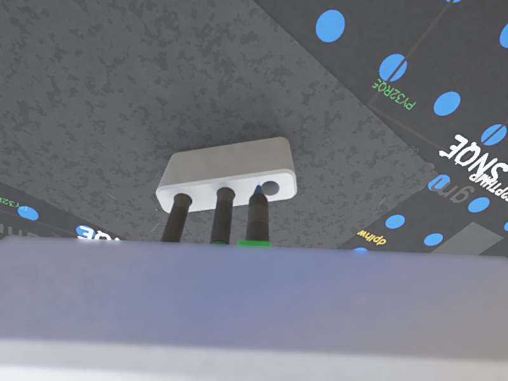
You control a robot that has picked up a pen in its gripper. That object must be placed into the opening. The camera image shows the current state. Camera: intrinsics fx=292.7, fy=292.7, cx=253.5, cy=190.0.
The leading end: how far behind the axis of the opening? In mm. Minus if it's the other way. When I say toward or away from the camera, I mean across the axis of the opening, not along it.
-6.4

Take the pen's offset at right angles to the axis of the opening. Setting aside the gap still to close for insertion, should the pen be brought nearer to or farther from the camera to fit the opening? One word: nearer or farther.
farther

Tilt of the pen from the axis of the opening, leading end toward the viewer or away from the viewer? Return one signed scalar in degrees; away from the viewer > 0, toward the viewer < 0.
12

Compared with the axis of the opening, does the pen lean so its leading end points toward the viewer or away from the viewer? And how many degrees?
Away, 12°
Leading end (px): [258, 182]
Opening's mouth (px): [270, 188]
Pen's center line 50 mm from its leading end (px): [257, 227]
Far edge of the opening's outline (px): [270, 195]
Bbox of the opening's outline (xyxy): [260, 181, 279, 195]
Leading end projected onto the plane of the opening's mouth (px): [258, 180]
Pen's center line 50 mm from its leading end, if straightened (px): [259, 244]
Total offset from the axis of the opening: 9.4 mm
